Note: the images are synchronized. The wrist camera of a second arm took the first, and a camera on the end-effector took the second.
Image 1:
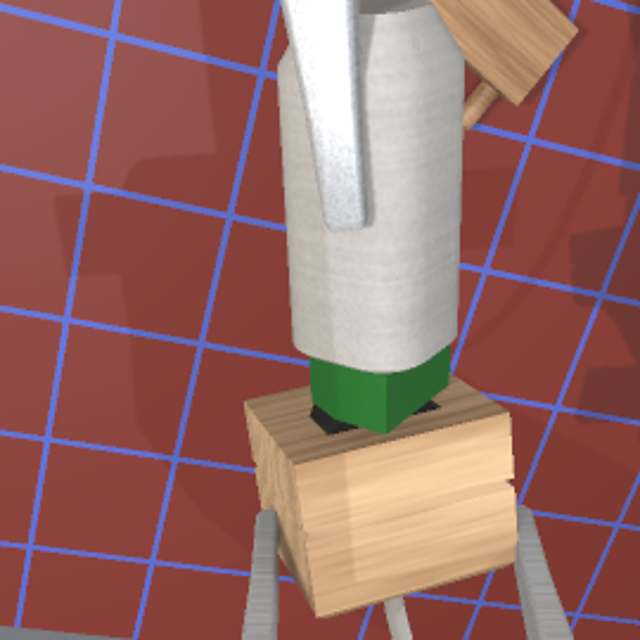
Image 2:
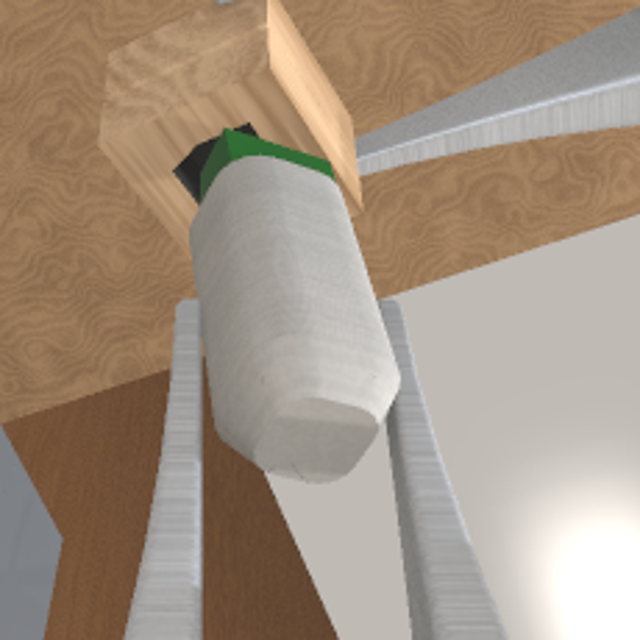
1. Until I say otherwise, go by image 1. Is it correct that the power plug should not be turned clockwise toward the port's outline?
No

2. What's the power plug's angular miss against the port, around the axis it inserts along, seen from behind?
36 degrees counterclockwise

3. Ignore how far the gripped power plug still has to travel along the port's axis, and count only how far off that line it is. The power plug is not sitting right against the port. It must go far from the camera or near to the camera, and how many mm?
Far from the camera, by 3 mm.

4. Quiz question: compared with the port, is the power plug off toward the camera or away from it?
Toward it

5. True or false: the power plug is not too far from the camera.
True

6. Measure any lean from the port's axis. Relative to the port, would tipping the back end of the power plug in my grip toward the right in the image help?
No

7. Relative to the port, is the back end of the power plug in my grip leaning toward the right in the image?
Yes

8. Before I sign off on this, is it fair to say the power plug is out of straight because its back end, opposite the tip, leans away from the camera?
No

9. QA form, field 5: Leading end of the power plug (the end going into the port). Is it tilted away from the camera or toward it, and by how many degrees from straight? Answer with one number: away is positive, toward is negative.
7°

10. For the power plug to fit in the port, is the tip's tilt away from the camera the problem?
Yes

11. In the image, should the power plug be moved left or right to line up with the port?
Left

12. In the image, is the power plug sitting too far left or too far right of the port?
Right

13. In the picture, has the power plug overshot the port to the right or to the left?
It has overshot to the right.
